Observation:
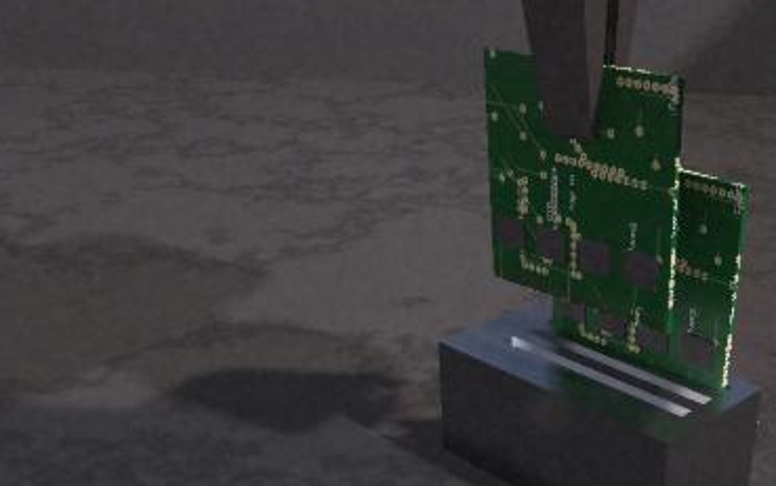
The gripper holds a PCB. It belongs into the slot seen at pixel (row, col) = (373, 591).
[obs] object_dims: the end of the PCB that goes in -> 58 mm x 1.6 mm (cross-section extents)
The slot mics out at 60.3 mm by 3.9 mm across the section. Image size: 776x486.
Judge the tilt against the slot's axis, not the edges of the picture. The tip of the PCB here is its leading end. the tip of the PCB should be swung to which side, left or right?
left

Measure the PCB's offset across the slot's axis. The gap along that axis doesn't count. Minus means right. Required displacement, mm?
-4.2 mm

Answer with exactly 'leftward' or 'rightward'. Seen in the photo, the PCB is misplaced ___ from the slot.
leftward

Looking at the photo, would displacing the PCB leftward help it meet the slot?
No

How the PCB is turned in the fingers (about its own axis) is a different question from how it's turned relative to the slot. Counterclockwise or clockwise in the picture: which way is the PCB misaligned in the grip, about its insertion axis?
clockwise

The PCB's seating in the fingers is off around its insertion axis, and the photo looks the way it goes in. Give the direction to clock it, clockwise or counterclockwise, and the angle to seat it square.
counterclockwise, 16°

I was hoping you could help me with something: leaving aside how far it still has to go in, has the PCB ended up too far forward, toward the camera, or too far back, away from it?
back
